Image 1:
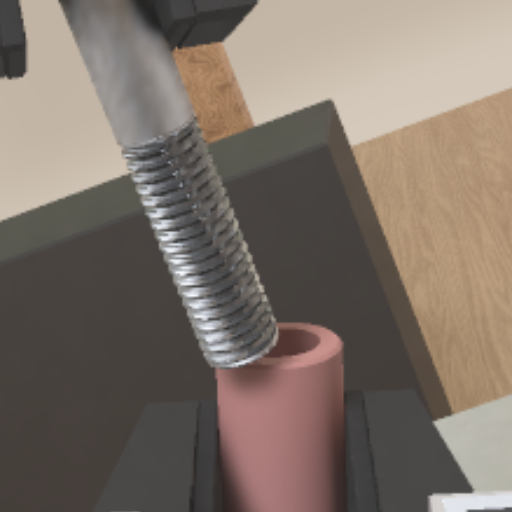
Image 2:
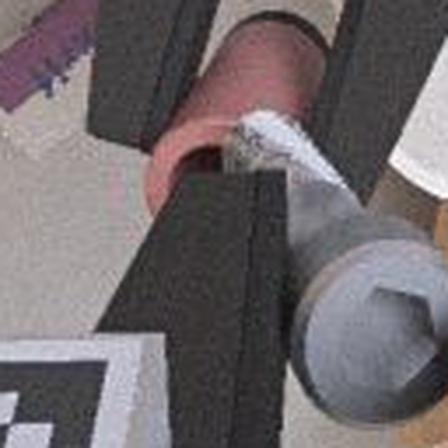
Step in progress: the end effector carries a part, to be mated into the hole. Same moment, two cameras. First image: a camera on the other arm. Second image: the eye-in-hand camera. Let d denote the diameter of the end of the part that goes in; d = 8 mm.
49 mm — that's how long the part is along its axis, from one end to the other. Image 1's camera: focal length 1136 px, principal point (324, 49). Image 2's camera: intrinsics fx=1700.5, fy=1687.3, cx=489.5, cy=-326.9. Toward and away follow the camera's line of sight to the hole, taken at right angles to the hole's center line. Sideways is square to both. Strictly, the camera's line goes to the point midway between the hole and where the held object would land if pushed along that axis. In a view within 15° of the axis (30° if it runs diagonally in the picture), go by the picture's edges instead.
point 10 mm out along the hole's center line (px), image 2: (191, 234)
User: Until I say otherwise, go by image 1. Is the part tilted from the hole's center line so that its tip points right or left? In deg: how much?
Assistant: right, 16.9°
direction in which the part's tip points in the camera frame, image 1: [0.31, 0.90, 0.30]
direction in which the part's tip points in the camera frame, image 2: [-0.29, 0.02, 0.96]
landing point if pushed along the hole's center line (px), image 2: (266, 143)
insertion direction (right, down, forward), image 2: [0.04, -0.10, 0.99]
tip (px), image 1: (243, 346)
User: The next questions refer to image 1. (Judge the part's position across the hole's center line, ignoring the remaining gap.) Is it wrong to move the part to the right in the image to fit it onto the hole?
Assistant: No
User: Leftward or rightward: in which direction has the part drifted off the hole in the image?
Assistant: Leftward
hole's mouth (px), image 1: (278, 342)
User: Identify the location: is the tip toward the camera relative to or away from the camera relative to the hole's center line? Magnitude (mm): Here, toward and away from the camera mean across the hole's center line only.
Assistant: toward, 5.6 mm
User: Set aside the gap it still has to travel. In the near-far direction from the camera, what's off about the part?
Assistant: It's too near the camera.
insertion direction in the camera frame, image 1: [0.03, 0.99, 0.09]
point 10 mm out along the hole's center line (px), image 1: (275, 249)
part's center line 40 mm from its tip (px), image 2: (357, 293)
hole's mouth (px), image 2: (214, 188)
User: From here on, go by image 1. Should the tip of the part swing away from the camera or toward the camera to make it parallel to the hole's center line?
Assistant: toward
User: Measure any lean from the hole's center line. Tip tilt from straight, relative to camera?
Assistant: 11.5° away from the camera.
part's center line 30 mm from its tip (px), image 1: (136, 79)
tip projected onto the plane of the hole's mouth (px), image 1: (244, 363)
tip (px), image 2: (262, 150)
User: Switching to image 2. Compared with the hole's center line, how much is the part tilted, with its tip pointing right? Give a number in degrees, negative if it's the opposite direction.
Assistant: -14.4
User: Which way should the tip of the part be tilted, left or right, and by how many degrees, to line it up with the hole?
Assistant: Right, 14.4 degrees
